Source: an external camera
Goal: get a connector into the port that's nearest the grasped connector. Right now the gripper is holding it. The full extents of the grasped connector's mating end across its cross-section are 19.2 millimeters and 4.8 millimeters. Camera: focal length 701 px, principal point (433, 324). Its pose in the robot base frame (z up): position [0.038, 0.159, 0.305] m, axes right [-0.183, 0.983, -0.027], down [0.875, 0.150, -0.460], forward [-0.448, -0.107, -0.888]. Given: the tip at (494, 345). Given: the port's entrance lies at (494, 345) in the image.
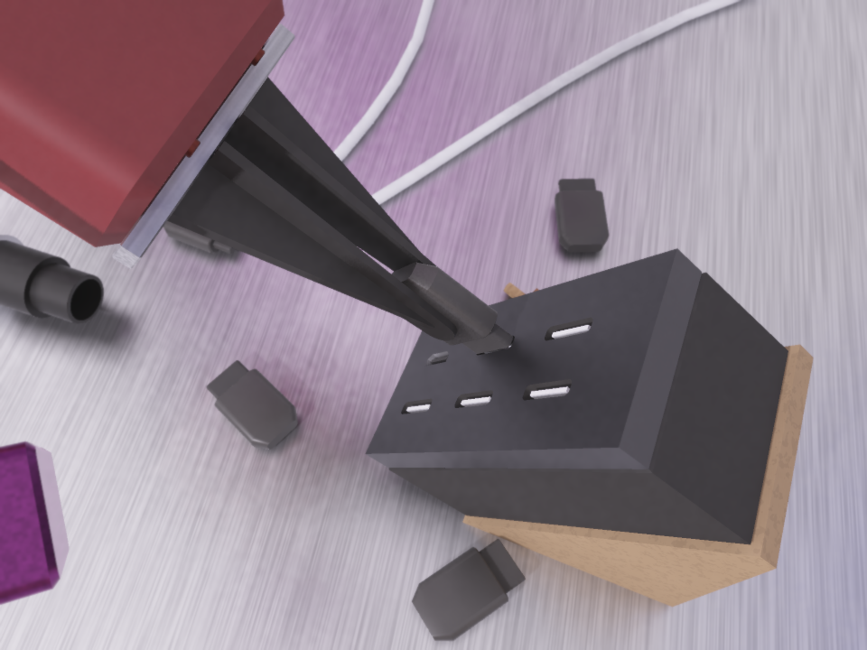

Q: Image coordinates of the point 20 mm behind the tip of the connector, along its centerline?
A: (452, 314)

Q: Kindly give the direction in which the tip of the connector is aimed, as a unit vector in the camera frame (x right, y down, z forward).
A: [0.75, 0.54, 0.39]

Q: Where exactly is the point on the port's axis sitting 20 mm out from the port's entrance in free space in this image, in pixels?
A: (452, 314)

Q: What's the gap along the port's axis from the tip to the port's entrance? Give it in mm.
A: 0.2 mm

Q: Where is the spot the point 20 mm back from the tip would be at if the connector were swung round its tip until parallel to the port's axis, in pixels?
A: (452, 314)

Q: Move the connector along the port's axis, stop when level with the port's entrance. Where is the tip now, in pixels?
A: (494, 345)

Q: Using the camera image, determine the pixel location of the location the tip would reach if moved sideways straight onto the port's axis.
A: (494, 345)

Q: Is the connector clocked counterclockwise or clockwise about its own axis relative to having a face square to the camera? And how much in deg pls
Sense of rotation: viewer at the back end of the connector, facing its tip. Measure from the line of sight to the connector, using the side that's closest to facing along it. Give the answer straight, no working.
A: 29° counterclockwise

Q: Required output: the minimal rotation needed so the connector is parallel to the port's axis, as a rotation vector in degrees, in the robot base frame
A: [0, 0, 0]

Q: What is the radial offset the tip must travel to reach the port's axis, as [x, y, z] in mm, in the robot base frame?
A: [0.0, 0.0, 0.0]

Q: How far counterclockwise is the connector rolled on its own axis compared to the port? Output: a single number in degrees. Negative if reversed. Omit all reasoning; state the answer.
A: 0
